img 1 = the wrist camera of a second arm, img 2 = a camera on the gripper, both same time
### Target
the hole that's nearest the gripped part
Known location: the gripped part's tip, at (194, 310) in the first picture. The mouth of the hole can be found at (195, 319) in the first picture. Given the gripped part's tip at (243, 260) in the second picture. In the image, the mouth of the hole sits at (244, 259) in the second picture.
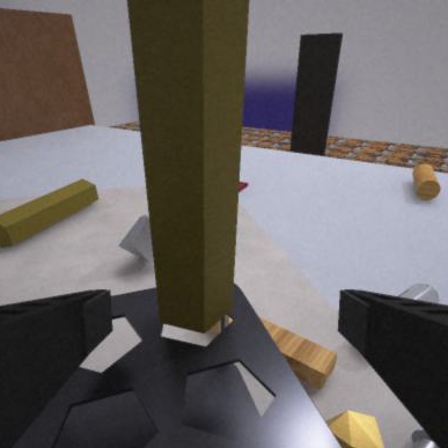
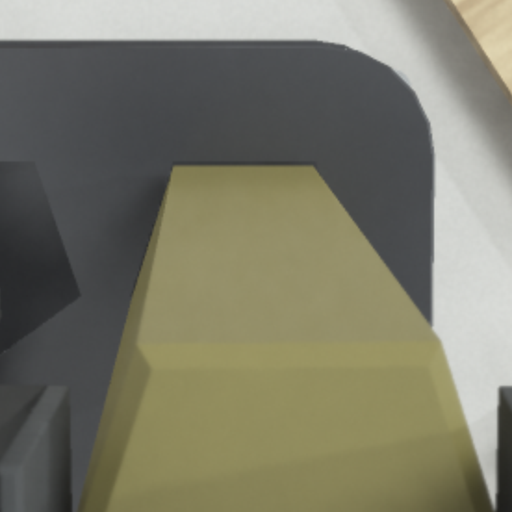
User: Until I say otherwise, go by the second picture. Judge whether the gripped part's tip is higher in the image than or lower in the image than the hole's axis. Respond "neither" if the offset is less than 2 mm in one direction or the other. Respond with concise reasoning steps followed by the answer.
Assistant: Tip at (243, 260), hole at (244, 259)
Gap along the axis ≈ 3.8 mm
Pushed straight in, it lands at (244, 255)
Its miss has a component of 3.4 px up in the image
Scale that way ≈ 7.8 px/mm
Offset = 3.4 / 7.8 = 0.4 mm
So: neither
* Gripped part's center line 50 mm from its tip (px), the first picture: (191, 182)
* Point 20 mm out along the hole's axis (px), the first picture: (191, 276)
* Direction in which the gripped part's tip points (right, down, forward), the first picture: [-0.03, 0.84, 0.54]
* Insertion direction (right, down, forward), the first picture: [0.01, 0.83, 0.56]
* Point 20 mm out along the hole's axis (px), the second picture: (240, 283)
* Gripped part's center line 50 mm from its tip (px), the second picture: (255, 332)
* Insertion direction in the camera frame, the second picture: [0.00, -0.16, 0.99]
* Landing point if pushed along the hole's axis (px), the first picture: (194, 318)
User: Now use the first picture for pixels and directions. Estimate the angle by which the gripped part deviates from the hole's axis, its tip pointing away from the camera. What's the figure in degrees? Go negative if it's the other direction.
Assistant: 0
